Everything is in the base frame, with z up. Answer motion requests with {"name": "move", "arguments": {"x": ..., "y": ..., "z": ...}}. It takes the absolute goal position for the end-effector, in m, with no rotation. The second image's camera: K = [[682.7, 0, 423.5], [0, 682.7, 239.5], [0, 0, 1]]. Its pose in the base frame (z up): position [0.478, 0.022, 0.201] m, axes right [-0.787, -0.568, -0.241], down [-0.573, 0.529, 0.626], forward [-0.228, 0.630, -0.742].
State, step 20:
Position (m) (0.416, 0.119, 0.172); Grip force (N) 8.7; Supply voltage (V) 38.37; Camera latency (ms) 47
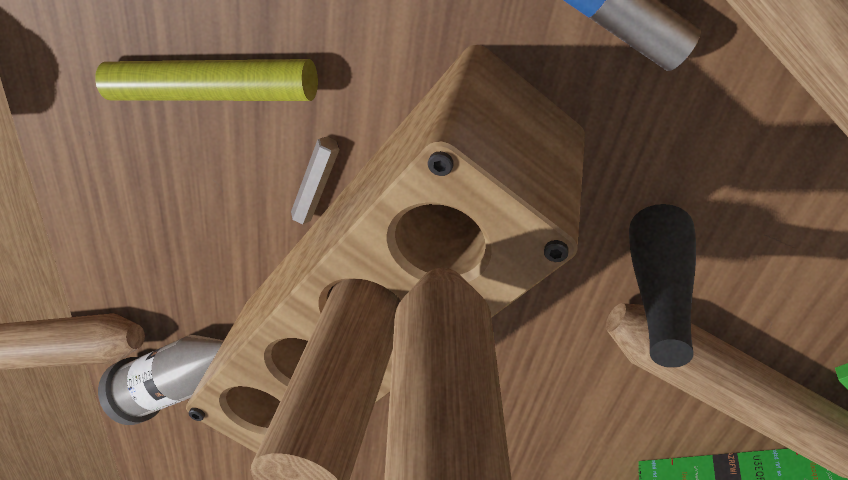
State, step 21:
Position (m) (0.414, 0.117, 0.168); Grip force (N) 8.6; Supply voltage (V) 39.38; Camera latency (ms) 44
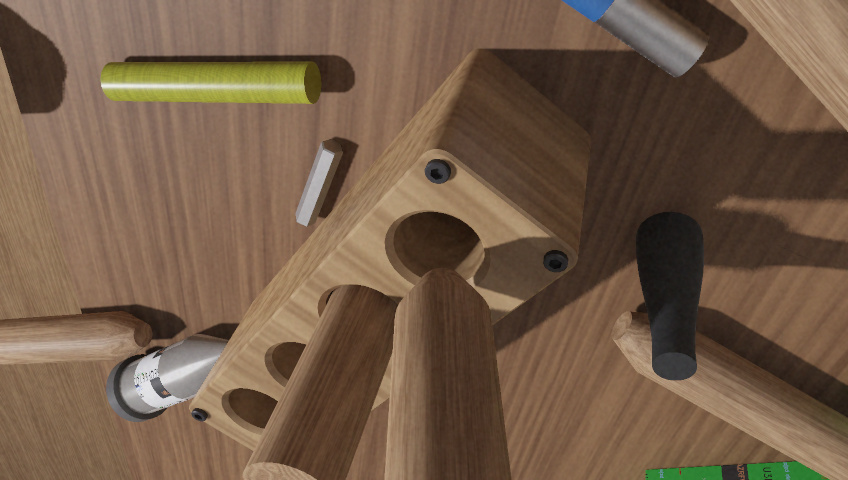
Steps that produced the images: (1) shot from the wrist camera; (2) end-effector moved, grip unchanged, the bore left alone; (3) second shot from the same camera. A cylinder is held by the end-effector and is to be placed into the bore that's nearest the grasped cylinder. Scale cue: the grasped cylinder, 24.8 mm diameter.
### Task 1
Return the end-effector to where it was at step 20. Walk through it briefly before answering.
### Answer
Now at (0.414, 0.117, 0.168)
Move by (0.002, 0.002, 0.004)
x: 0.414 + 0.002 = 0.416
y: 0.117 + 0.002 = 0.119
z: 0.168 + 0.004 = 0.172
=> {"name": "move", "arguments": {"x": 0.416, "y": 0.119, "z": 0.172}}
